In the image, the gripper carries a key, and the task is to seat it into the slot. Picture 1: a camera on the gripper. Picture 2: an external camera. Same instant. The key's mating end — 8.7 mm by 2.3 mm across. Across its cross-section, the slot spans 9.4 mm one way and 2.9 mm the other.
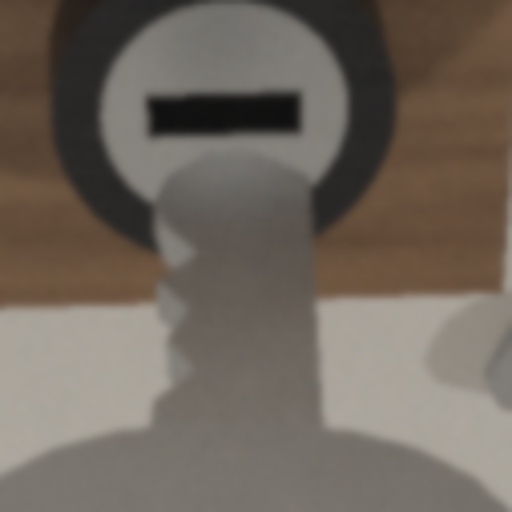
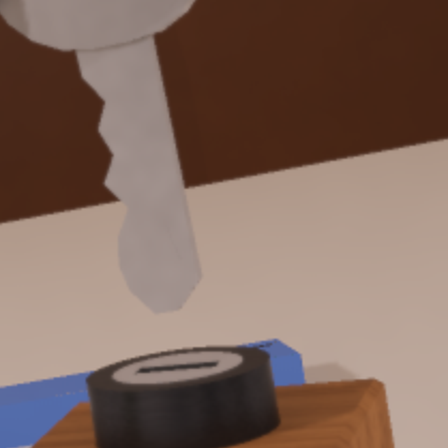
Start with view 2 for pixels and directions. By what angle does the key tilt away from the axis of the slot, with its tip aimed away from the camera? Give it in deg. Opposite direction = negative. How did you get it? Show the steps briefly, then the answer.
If it were straight, the key would be seen about 80° from end-on
It's seen about 83° from end-on
Its back end leans 83 - 80 = 3° away from the camera, so its tip points toward the camera
Final answer: -3
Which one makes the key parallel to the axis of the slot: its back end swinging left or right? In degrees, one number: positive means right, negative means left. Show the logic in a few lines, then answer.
Tip at [168, 310]
30 mm back along its center line: [115, 49]
If it were straight, that would be at [126, 47]
The difference has a component of 11.8 px left
At about 8.84 px/mm, that's 11.8 / 8.84 = 1.3 mm
Its back end leans asin(1.3 / 30) = 2° that way, so its tip points right
Final answer: 2
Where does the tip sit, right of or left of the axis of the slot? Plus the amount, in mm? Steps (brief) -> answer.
Tip at [168, 310], slot at [177, 367]
Gap along the axis ≈ 6.5 mm
Pushed straight in, it lands at [177, 367]
Its miss has a component of 0.2 px right
Scale that way ≈ 8.91 px/mm
Offset = 0.2 / 8.91 = 0.0 mm
Final answer: 0.0 mm
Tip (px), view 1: [232, 168]
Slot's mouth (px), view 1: [224, 114]
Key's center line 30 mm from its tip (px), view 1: [235, 446]
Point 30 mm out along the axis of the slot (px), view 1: [260, 396]
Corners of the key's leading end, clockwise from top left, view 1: [209, 151], [254, 151], [254, 186], [209, 186]
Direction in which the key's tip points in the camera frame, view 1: [0.00, -0.59, 0.80]
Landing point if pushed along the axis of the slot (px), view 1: [225, 114]
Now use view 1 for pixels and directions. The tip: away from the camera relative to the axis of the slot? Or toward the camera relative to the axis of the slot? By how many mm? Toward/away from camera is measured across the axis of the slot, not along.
0.0 mm
